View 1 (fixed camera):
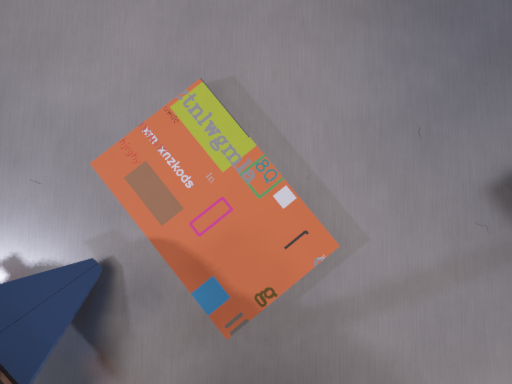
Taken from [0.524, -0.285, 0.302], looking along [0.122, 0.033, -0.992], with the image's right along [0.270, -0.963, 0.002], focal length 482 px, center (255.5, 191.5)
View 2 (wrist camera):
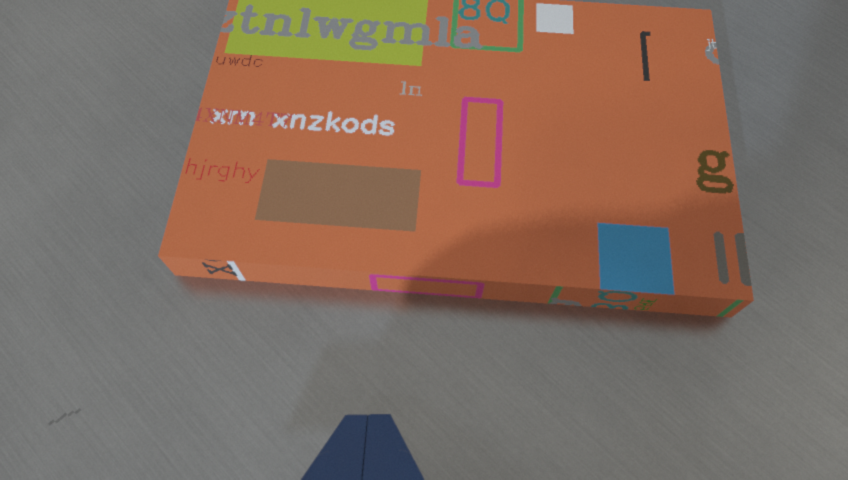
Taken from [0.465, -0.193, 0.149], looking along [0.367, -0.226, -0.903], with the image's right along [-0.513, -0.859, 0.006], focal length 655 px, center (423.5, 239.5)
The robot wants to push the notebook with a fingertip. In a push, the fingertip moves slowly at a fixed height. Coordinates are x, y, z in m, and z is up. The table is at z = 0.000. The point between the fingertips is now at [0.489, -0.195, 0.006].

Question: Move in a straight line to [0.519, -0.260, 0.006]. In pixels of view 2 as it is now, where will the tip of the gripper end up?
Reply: [541, 195]

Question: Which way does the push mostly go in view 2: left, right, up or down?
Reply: up

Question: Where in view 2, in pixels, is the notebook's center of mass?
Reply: [461, 133]

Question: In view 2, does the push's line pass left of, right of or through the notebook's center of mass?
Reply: Right of it

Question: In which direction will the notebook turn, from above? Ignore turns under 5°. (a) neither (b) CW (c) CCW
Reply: c

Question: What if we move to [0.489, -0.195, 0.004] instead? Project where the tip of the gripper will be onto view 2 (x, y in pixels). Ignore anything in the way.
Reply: [370, 440]
